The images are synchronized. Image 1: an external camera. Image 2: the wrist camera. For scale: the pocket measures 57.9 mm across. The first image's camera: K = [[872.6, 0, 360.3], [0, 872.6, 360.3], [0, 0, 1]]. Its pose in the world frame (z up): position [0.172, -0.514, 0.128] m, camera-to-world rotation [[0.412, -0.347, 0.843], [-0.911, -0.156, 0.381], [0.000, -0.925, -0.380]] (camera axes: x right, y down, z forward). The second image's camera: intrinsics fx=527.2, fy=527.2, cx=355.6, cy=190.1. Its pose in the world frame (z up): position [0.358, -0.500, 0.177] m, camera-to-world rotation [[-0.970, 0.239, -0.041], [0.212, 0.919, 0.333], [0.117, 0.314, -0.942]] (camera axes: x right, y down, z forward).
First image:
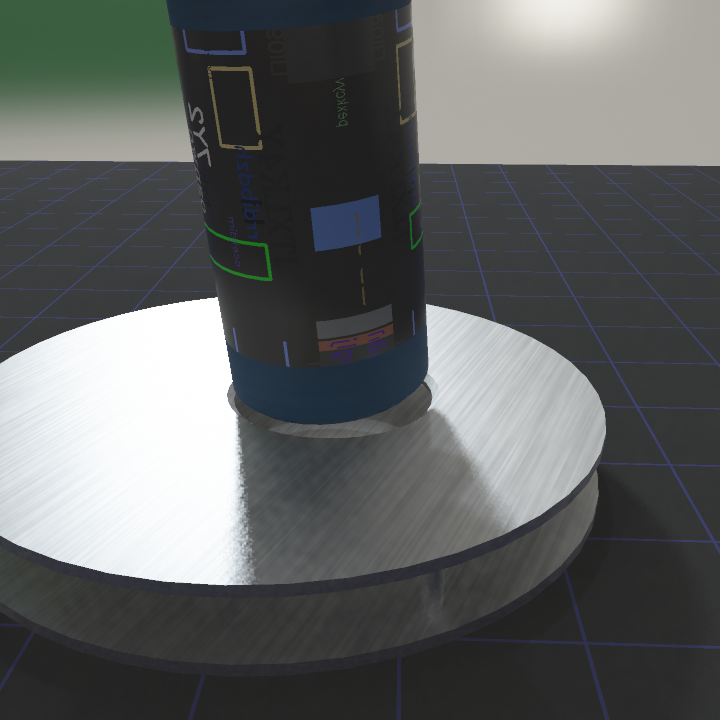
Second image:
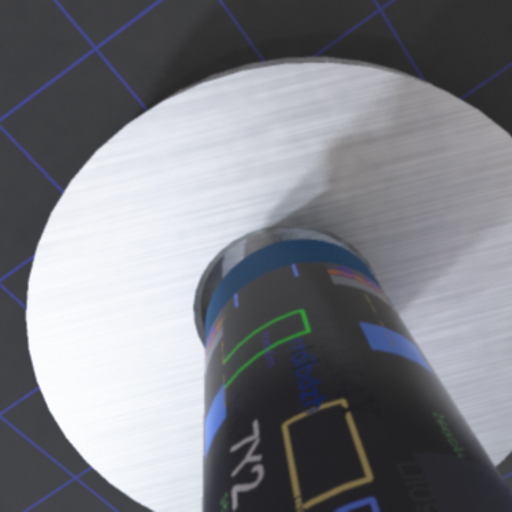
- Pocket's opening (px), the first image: (333, 389)
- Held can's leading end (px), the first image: (331, 374)
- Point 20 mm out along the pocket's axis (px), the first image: (332, 325)
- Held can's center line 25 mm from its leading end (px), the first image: (322, 296)
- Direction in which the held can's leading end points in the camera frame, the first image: [0.08, 0.87, 0.48]
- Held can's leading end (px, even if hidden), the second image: (296, 317)
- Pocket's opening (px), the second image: (289, 311)
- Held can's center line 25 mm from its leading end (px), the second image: (310, 364)
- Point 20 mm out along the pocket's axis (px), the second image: (289, 347)
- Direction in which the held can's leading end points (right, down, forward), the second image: [-0.25, -0.30, 0.92]
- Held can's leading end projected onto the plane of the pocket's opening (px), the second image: (296, 308)
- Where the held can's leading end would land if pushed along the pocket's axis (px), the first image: (331, 392)
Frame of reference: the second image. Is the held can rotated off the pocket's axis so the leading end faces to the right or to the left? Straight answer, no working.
Left
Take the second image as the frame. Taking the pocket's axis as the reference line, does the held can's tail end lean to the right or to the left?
Right
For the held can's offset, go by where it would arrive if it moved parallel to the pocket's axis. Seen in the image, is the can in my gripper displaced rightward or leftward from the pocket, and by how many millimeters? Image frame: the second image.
Rightward, 2.2 mm
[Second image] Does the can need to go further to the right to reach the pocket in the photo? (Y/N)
N
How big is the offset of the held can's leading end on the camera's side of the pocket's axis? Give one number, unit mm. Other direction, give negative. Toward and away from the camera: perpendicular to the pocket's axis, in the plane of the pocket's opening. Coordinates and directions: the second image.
1.1
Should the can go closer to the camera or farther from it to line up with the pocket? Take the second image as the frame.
Farther
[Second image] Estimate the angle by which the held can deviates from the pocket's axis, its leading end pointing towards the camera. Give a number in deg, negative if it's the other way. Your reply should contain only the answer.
-1
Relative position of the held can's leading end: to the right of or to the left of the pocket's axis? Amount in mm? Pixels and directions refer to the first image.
0.6 mm left
